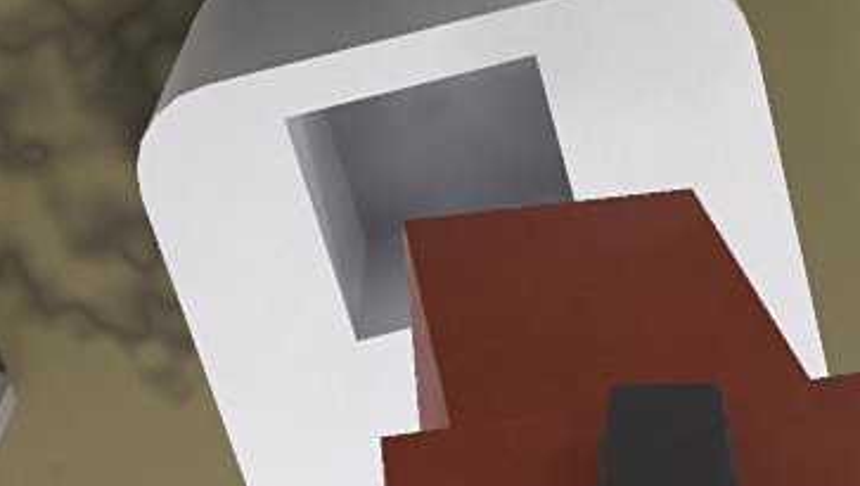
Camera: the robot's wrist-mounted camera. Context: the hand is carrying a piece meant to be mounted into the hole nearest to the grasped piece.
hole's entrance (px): [444, 201]
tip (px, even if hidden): [553, 328]
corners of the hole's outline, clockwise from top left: [283, 118], [535, 54], [596, 280], [356, 341]
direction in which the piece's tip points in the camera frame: [-0.22, -0.34, 0.91]
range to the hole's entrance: 22.4 cm
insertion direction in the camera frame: [-0.11, -0.34, 0.93]
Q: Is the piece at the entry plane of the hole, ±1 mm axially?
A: no
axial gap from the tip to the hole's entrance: 33 mm
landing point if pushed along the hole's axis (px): [539, 205]
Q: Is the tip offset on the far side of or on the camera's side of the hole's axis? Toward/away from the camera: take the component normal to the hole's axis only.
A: far side
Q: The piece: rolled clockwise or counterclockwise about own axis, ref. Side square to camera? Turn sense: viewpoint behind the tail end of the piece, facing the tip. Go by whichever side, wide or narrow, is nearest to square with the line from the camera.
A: clockwise
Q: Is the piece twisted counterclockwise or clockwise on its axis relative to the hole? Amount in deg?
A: clockwise, 11.5 degrees
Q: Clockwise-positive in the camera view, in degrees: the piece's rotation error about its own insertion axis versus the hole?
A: 11.5°
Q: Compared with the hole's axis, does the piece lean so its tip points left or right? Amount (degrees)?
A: left, 6.5 degrees
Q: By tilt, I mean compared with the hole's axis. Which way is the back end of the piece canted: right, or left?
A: It's canted right.
